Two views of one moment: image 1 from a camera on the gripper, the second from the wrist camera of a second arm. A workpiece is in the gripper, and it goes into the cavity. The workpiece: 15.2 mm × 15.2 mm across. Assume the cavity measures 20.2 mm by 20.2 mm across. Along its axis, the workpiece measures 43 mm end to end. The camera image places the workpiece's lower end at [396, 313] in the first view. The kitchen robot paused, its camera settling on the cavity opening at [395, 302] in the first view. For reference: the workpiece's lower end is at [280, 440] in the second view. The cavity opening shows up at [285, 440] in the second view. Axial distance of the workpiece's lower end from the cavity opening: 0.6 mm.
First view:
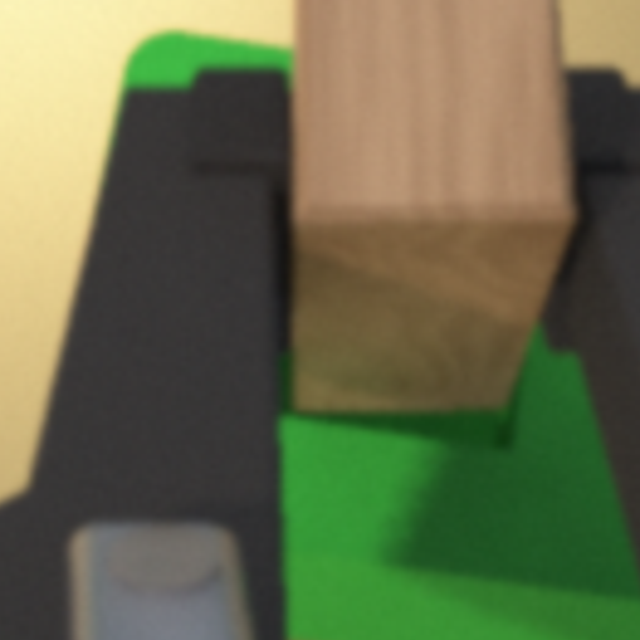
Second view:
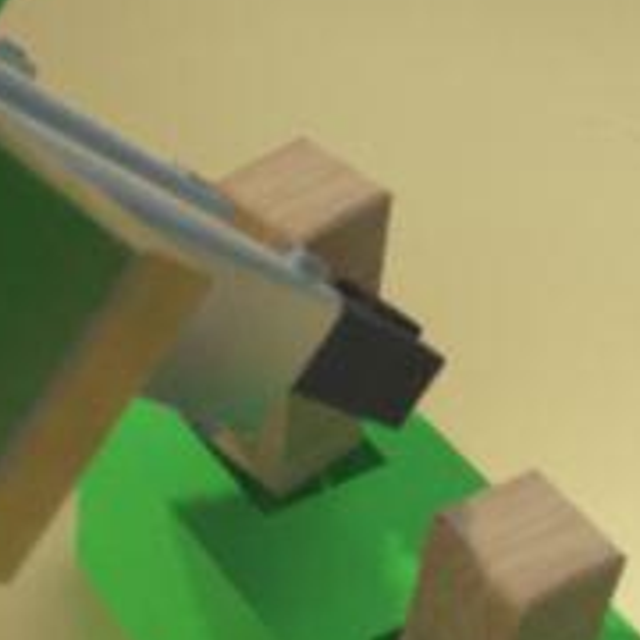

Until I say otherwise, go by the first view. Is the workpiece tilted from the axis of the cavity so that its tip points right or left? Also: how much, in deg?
1 deg right
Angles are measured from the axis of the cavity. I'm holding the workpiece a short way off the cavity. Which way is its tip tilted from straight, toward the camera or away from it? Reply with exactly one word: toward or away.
away
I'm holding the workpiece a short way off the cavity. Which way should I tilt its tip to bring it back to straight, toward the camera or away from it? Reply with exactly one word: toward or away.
toward
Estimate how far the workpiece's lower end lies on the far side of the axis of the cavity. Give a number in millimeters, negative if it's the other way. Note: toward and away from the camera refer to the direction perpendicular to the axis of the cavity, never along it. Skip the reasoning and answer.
-1
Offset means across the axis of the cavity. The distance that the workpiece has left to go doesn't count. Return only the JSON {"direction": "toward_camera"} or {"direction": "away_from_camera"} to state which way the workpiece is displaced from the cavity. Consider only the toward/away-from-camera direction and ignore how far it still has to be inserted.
{"direction": "toward_camera"}
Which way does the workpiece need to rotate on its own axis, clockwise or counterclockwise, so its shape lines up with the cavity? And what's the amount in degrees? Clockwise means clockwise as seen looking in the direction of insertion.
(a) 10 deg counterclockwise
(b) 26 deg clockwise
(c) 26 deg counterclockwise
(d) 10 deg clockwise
d
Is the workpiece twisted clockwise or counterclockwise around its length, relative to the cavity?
Counterclockwise
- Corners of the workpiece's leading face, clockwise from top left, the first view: [302, 226], [485, 224], [492, 401], [304, 404]
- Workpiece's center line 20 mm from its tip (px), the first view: [410, 223]
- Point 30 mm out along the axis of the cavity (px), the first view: [428, 140]
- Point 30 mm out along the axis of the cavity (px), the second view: [310, 268]
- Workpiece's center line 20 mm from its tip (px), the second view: [289, 329]
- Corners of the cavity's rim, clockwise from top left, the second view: [181, 418], [303, 370], [390, 462], [265, 517]
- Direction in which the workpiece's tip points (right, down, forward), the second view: [-0.02, 0.76, 0.65]
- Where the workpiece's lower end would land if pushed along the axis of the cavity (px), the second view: [279, 443]
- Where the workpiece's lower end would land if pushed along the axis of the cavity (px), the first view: [396, 315]
